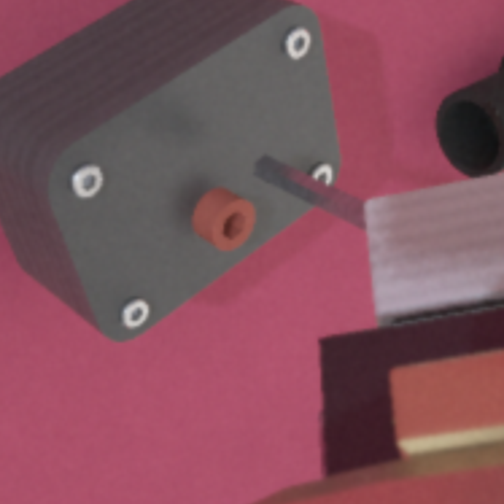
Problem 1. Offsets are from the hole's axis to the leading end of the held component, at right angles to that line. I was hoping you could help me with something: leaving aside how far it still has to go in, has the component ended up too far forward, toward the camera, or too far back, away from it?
forward
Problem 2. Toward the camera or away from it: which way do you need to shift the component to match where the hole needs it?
Away
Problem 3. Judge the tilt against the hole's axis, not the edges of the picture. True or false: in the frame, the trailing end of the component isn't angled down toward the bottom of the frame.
True
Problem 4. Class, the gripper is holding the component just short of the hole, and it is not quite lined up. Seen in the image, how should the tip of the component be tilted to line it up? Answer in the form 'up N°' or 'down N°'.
up 2°
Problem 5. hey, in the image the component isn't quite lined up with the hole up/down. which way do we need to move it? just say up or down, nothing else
down
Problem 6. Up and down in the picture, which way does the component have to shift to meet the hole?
Down
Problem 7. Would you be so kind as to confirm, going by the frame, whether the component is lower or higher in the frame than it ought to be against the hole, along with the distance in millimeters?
Higher, 9.2 mm
